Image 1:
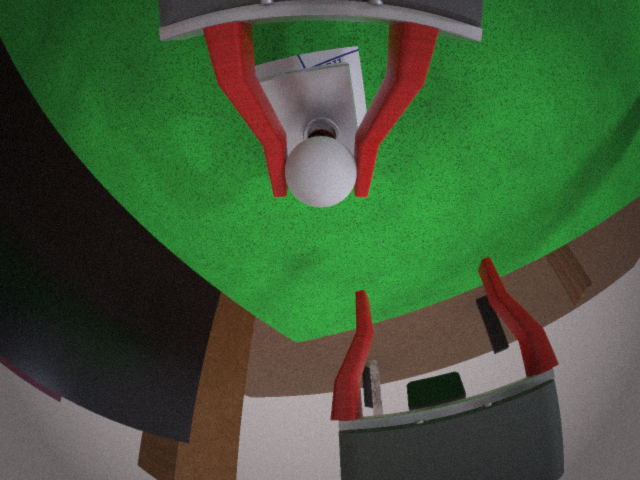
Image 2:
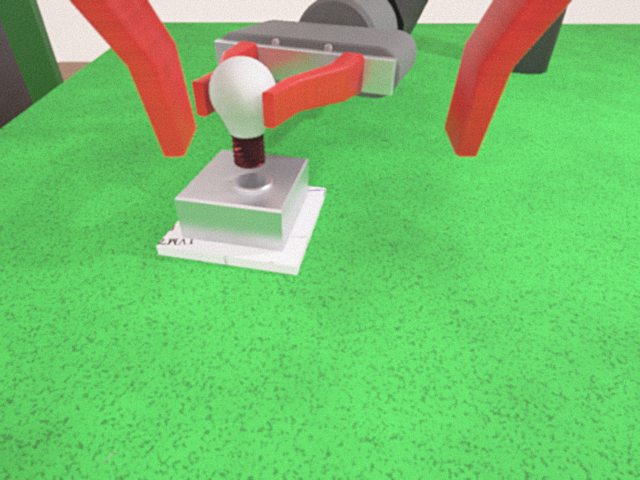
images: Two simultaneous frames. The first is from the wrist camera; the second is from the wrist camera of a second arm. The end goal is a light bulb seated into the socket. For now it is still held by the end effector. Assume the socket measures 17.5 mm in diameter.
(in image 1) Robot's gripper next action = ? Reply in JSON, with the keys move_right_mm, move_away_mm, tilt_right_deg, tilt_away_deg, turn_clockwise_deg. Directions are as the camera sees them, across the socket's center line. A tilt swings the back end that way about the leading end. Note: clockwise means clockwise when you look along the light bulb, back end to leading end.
{"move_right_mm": 0.2, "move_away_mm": 0.0, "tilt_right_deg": 1, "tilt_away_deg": 0, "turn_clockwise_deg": 0}
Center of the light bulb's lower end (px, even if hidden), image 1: [321, 142]
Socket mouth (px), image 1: [321, 136]
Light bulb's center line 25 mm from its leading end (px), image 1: [321, 160]
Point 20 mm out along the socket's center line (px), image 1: [321, 148]
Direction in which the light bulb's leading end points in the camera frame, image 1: [0.01, -0.69, 0.73]
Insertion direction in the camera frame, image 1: [0.00, -0.68, 0.73]
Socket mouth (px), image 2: [251, 180]
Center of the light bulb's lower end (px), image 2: [250, 162]
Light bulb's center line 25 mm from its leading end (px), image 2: [245, 115]
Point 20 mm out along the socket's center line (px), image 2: [248, 145]
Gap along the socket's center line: 11 mm
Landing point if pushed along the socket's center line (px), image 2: [251, 180]
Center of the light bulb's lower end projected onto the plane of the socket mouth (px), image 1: [321, 136]
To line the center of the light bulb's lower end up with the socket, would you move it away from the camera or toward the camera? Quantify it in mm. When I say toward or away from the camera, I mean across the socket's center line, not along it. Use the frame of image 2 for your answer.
0 mm
